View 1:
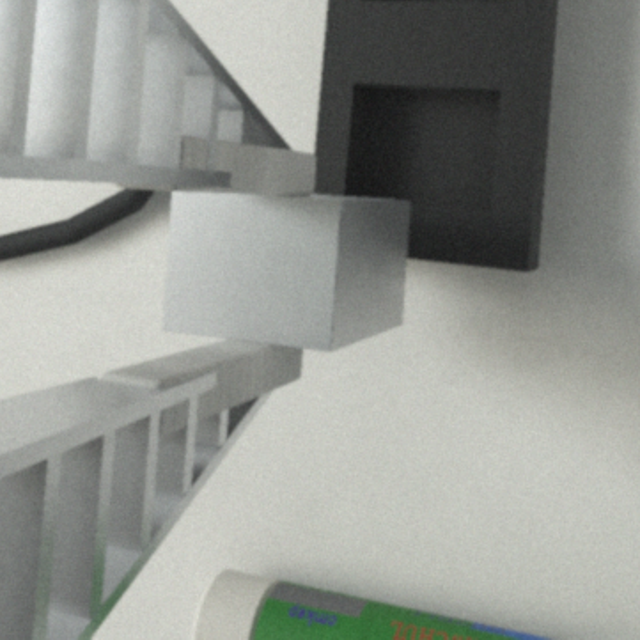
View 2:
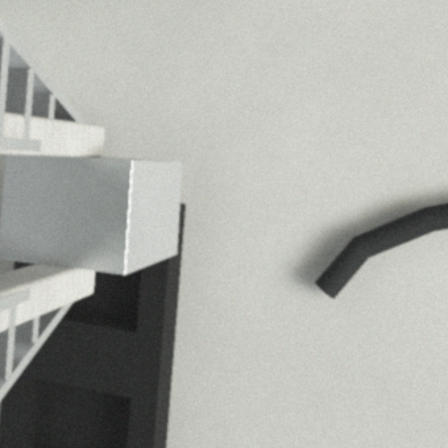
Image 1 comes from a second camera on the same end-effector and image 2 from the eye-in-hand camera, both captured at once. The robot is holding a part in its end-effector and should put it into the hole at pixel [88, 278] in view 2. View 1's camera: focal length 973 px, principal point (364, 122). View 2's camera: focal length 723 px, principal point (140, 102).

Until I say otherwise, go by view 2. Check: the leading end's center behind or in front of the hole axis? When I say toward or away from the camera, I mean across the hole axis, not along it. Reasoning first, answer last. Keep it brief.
View 2: leading end at (125, 202), hole at (88, 278)
View 1: leading end at (333, 255), hole at (420, 146)
Let g be the gap along the axis, d the offset away from view 2's camera, and s the offset downward in view 2
s ≈ -14.1 mm
In view 2 it looks -12.6 mm out along the axis: 0.42 g + 0.9 d + 0.09 s = -12.6
In view 1 it looks 9.9 mm out along the axis: 0.28 g - 0.85 d + 0.45 s = 9.9
Solving: g = 8.2 mm, d = -16.4 mm
So: in front
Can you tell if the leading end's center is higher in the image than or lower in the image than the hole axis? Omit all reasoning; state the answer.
higher
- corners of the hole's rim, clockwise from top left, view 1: (353, 82), (500, 89), (490, 214), (343, 200)
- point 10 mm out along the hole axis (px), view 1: (402, 142)
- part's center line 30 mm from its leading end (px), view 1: (251, 266)
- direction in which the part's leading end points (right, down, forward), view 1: [0.33, 0.08, 0.94]
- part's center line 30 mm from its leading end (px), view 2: (65, 210)
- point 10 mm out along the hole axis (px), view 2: (69, 285)
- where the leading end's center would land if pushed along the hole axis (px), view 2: (137, 201)
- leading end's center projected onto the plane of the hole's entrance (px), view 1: (351, 253)
